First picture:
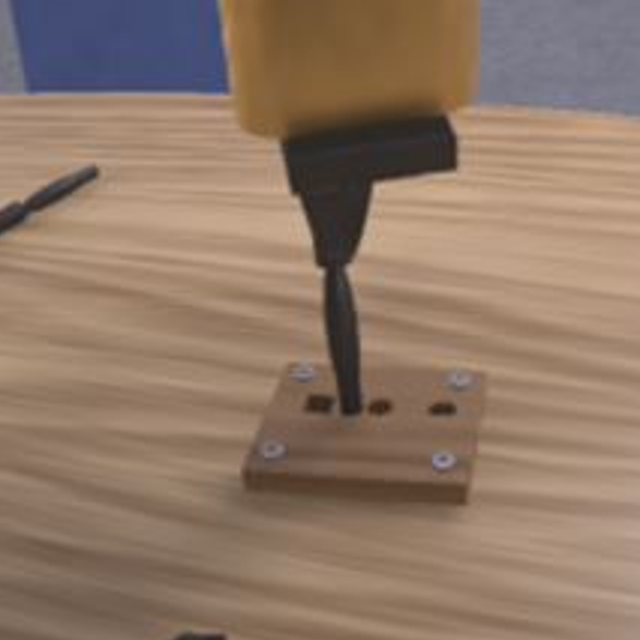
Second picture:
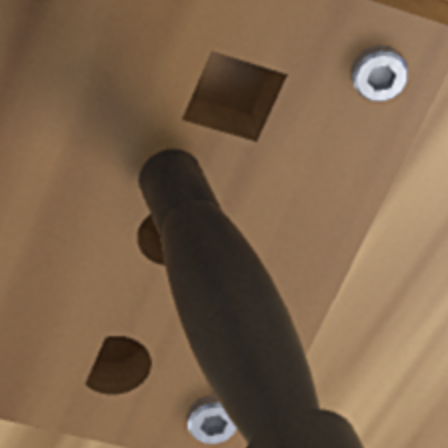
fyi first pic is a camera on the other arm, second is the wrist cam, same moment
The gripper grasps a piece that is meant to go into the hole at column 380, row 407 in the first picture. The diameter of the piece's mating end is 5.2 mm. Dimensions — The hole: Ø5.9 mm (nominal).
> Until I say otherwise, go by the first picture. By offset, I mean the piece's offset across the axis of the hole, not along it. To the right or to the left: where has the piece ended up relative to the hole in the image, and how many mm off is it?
To the left, 6.2 mm
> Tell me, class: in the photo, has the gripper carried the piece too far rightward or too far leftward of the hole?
It has carried it too far leftward.
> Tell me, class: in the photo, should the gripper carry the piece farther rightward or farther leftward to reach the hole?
It should carry it farther rightward.
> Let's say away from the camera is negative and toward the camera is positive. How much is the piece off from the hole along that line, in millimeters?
+0.9 mm
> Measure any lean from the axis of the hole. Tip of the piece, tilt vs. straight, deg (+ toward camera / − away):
10°
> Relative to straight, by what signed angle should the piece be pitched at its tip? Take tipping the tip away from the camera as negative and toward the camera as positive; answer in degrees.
-10°
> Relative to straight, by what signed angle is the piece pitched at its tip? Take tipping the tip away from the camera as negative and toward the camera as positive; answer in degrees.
+10°
